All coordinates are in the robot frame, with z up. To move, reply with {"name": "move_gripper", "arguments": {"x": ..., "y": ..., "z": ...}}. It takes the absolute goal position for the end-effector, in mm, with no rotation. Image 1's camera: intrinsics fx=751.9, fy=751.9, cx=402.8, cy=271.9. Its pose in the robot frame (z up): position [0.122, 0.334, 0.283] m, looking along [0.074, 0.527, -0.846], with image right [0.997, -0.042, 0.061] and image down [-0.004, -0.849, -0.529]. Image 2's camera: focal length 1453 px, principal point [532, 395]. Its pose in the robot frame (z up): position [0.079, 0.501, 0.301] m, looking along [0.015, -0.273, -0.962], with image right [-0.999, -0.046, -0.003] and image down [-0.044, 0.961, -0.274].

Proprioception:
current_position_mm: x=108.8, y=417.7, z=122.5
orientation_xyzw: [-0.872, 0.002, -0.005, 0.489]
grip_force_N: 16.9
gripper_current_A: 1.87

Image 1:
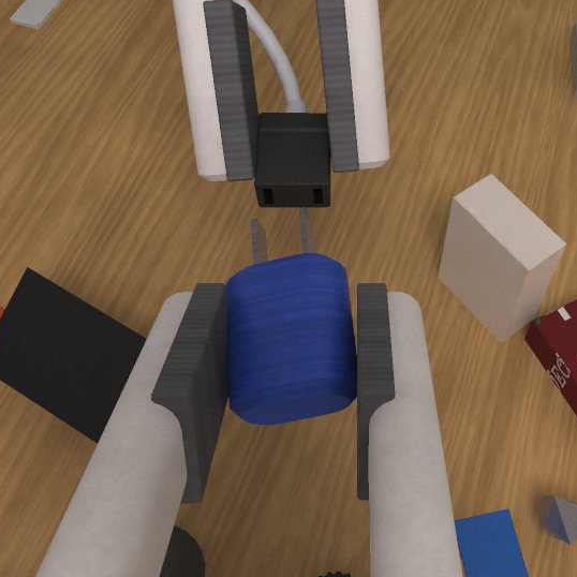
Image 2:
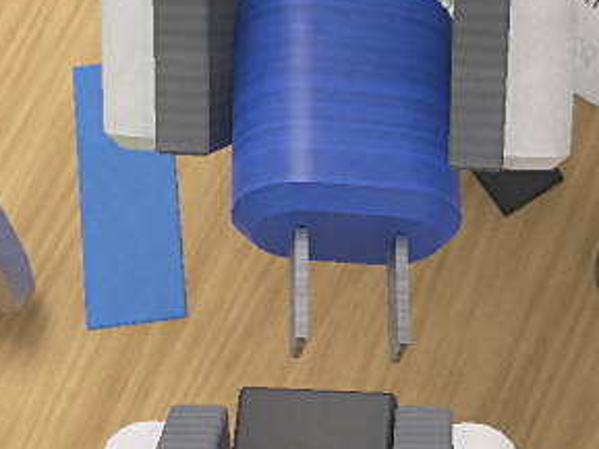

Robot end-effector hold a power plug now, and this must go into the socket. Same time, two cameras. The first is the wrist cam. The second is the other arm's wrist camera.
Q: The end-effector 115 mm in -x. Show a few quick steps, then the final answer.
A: Now at x=108.8, y=417.7, z=122.5
Move by x=-115.0, y=0.0, z=0.0
x: 108.8 - 115.0 = -6.2
y: 417.7 + 0.0 = 417.7
z: 122.5 + 0.0 = 122.5
Final answer: {"name": "move_gripper", "arguments": {"x": -6.2, "y": 417.7, "z": 122.5}}
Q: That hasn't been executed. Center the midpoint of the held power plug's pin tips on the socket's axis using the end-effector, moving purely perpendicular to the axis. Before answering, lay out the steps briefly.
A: Now at x=108.8, y=417.7, z=122.5
Move by x=2.7, y=0.0, z=-0.2
x: 108.8 + 2.7 = 111.5
y: 417.7 + 0.0 = 417.7
z: 122.5 - 0.2 = 122.3
Final answer: {"name": "move_gripper", "arguments": {"x": 111.5, "y": 417.7, "z": 122.3}}
